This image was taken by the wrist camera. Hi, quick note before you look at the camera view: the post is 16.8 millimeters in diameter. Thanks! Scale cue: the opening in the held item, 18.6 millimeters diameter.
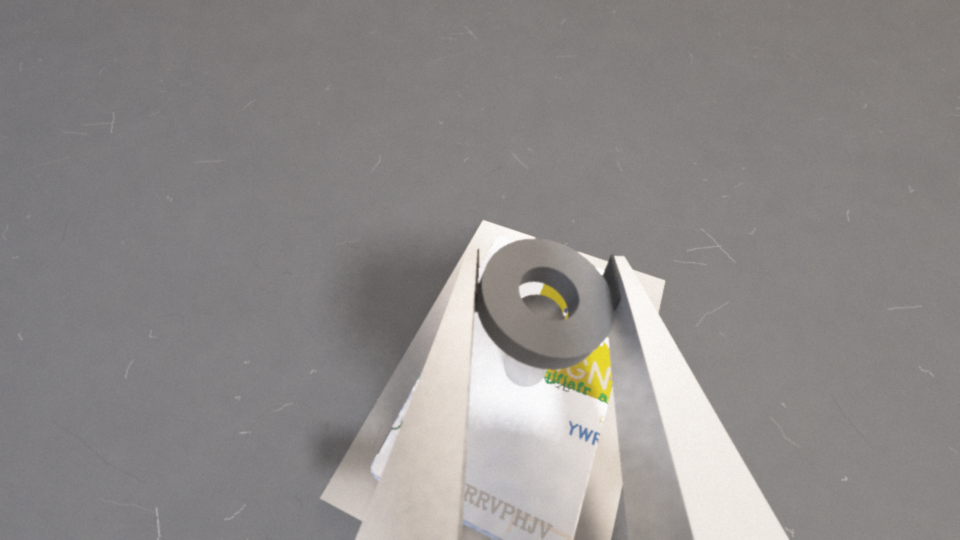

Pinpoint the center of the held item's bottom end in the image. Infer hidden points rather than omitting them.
(539, 307)
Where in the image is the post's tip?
(537, 316)
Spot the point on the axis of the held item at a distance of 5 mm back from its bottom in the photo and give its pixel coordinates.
(545, 299)
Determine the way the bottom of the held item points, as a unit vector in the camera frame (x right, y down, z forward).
[-0.22, 0.56, 0.80]
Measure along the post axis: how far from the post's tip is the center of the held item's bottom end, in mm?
5.6 mm
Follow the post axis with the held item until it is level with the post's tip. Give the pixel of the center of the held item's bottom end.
(537, 316)
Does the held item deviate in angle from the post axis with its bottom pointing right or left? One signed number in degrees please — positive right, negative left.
-11
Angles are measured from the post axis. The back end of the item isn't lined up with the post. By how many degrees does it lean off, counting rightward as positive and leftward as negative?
+11°
